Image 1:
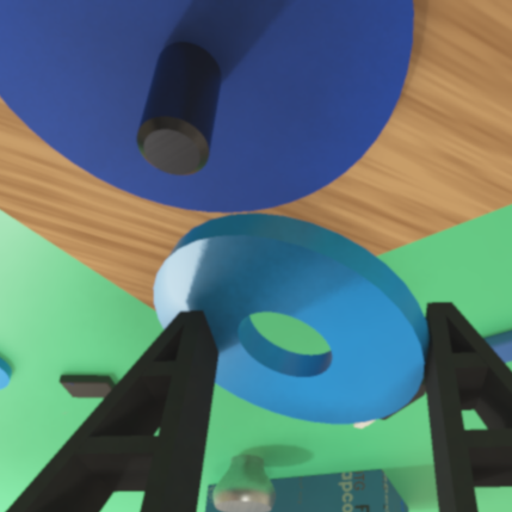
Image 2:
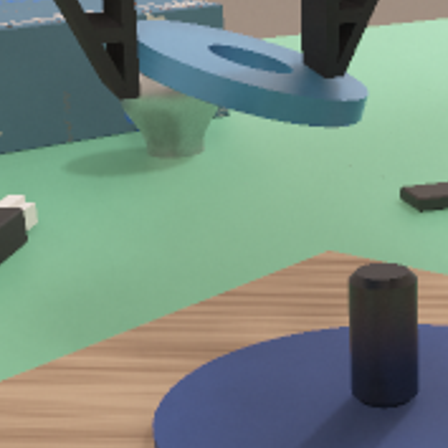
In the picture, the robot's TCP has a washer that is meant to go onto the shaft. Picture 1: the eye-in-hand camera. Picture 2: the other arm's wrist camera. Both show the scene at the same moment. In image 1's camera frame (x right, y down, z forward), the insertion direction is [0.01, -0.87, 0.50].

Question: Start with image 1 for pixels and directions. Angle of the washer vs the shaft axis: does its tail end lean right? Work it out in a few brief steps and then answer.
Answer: Leading end at [294, 323]
10 mm back along its center line: [273, 373]
If it were straight, that would be at [291, 380]
The difference has a component of 19.6 px left
At about 6.72 px/mm, that's 19.6 / 6.72 = 2.9 mm
Its tail end leans asin(2.9 / 10) = 17° that way, so its leading end points right
So: no
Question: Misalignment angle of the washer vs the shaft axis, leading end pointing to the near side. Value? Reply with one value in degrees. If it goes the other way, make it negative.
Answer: -3
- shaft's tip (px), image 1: [172, 153]
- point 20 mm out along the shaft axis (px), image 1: [154, 232]
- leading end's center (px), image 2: [244, 85]
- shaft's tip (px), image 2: [382, 270]
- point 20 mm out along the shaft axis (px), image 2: [380, 167]
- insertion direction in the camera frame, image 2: [0.02, 0.92, 0.38]
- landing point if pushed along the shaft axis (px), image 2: [256, 284]
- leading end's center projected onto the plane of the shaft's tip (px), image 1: [300, 164]
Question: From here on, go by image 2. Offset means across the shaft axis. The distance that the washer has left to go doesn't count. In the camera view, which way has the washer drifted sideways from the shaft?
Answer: To the left
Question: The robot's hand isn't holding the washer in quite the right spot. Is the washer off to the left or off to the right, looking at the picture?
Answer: It's off to the left.
